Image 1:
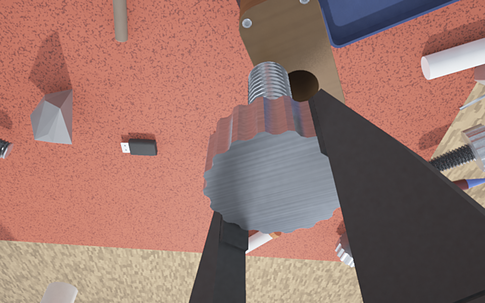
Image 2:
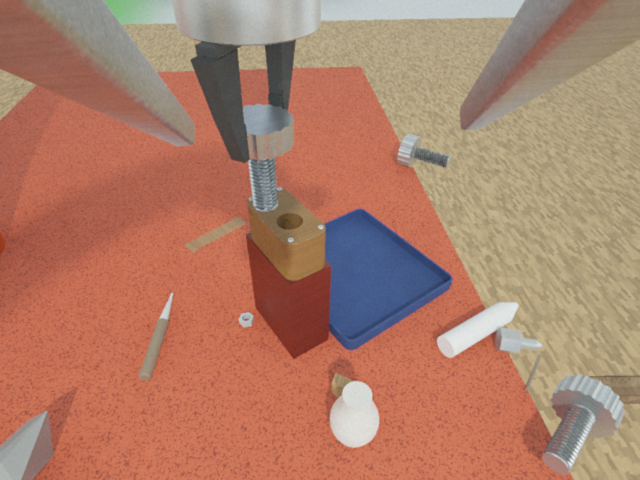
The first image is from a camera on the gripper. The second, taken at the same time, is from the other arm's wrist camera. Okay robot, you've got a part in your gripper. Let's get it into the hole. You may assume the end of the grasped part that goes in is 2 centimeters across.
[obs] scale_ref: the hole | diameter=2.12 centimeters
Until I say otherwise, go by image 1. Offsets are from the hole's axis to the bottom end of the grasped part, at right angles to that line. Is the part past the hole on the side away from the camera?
No
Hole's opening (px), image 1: (298, 88)
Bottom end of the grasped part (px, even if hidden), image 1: (267, 79)
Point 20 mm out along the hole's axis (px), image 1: (303, 109)
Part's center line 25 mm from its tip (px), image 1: (270, 108)
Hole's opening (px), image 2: (289, 221)
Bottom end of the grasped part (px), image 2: (265, 204)
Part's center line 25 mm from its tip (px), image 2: (263, 177)
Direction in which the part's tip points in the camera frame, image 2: [-0.01, 0.76, 0.65]
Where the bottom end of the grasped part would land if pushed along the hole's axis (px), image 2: (266, 215)
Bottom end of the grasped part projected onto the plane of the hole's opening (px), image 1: (267, 69)

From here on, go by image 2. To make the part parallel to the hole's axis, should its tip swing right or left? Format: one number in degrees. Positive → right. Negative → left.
0
